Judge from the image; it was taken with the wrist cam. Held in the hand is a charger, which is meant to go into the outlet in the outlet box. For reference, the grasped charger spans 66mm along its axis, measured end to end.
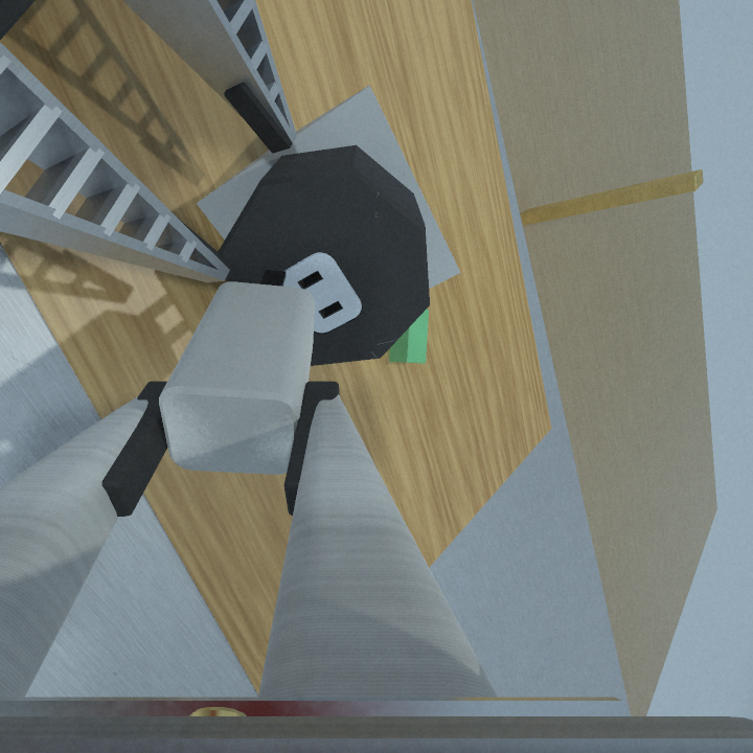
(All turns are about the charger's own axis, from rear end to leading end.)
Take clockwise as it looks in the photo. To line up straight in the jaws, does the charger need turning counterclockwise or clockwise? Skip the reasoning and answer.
counterclockwise
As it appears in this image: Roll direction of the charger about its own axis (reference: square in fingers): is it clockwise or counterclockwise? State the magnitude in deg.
clockwise, 7°
